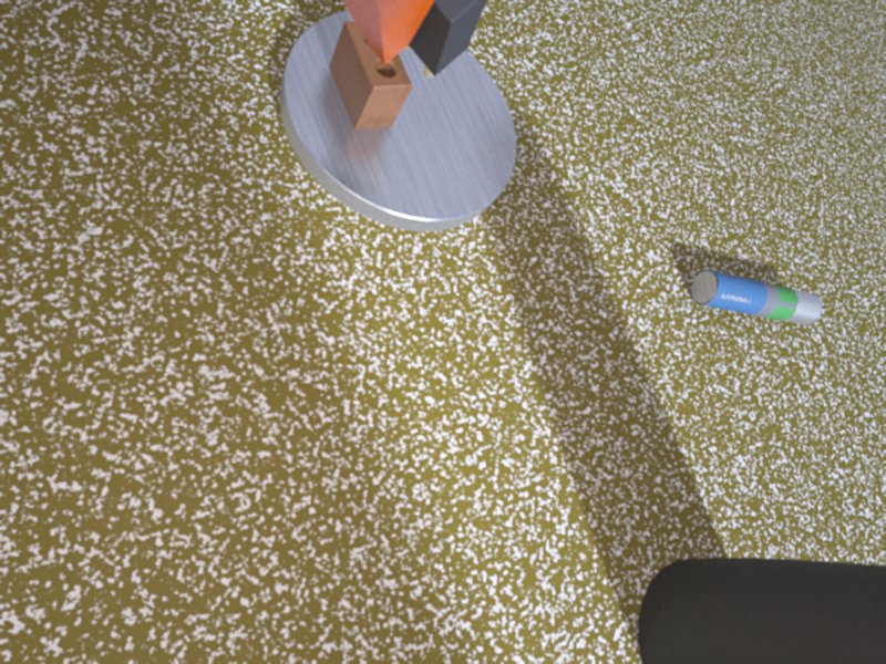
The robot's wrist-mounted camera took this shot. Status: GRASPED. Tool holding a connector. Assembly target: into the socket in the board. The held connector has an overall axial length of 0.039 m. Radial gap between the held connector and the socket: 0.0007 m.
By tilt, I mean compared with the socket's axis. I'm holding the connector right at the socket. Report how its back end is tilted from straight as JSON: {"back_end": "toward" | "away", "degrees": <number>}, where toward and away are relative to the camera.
{"back_end": "toward", "degrees": 28}

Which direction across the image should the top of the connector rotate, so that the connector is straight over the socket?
Right

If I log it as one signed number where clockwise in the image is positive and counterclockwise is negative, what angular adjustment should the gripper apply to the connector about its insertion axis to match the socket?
24°

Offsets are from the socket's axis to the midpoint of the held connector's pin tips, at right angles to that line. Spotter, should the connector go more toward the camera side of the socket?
Yes

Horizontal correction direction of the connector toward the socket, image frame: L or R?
L

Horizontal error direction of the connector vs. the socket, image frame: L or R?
R

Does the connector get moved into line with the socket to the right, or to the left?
left
